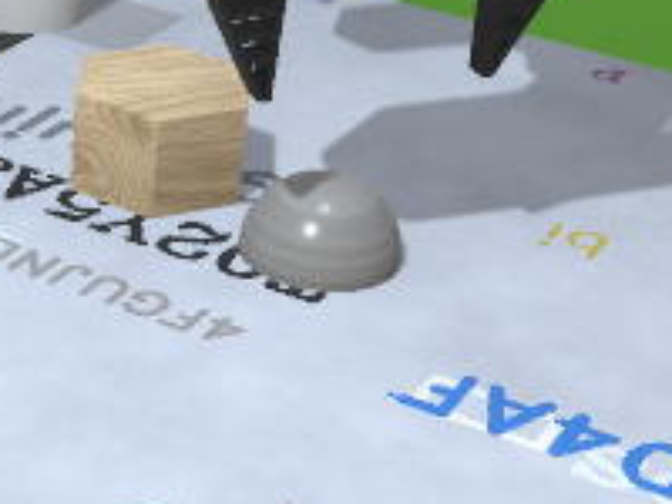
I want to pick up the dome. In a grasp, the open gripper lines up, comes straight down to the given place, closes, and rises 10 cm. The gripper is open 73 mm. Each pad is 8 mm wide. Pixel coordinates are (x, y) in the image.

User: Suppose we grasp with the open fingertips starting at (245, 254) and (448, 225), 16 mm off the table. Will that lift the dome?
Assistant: No
